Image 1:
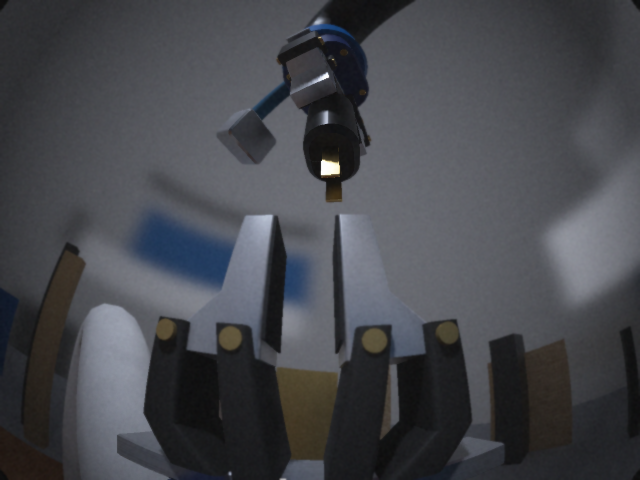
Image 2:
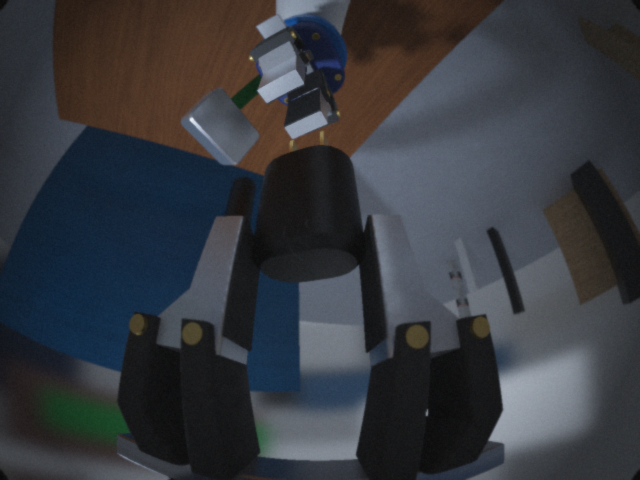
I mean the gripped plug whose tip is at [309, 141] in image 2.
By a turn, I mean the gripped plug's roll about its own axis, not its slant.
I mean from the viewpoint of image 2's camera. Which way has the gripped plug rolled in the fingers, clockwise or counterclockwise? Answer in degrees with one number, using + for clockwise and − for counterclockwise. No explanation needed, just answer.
-19
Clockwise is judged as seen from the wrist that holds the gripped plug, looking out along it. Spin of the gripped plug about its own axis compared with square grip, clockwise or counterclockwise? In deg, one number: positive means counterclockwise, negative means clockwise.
+19
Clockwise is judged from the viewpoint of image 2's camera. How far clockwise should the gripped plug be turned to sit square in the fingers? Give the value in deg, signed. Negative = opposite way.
+19
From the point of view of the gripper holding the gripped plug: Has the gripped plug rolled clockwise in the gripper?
No
